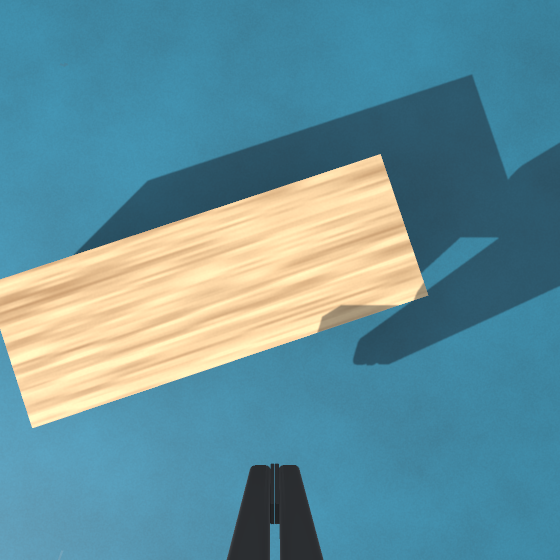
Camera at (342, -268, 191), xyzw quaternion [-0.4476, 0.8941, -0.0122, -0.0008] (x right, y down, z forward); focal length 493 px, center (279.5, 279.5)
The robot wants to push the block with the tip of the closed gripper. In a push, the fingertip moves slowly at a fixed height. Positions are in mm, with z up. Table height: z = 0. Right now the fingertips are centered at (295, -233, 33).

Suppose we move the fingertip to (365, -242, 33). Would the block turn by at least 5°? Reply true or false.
true

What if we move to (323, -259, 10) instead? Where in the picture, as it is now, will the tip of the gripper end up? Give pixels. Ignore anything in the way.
(285, 347)

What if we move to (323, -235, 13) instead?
(230, 386)

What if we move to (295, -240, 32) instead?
(291, 459)

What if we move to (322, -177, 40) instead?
(72, 523)
